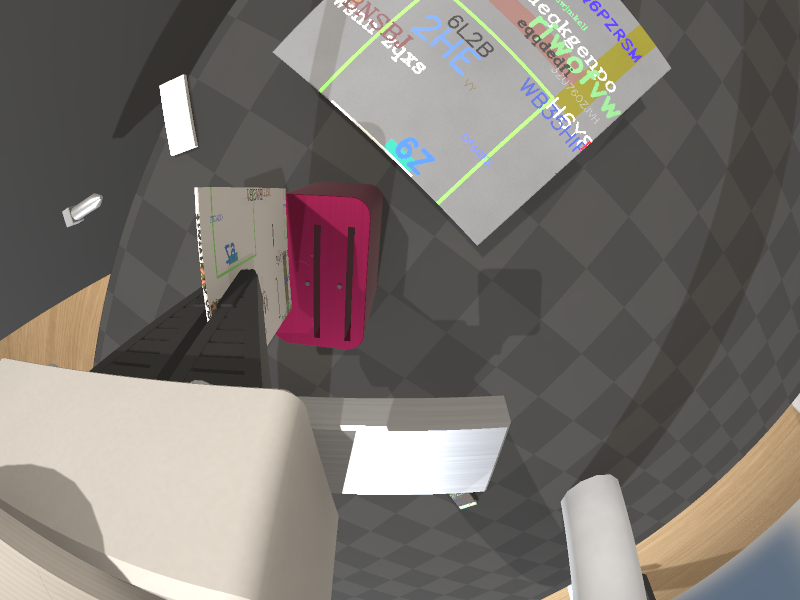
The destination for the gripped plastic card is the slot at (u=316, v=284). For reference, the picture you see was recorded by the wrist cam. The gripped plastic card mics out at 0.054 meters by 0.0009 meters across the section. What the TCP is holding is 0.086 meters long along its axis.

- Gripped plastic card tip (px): (286, 249)
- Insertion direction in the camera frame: [0.05, -0.39, 0.92]
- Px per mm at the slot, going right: 2.1
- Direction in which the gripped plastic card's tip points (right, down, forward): [-0.07, -0.29, 0.95]
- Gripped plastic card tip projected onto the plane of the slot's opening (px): (290, 247)
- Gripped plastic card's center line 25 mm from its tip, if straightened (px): (266, 266)
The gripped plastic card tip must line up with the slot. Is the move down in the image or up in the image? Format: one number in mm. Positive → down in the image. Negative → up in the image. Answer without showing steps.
18.0
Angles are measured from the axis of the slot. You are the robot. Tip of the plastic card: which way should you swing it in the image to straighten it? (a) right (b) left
a
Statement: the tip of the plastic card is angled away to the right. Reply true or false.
false
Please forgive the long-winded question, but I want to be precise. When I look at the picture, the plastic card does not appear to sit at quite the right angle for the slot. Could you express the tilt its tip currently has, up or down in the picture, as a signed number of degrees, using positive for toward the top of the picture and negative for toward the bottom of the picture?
-6°
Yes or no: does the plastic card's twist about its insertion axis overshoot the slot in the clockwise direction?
No
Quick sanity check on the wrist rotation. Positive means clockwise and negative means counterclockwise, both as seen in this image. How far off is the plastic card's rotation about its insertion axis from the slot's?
-5°
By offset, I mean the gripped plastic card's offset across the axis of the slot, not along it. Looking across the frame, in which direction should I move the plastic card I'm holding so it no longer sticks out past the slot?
To the right.
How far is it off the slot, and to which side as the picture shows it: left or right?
11.3 mm to the left
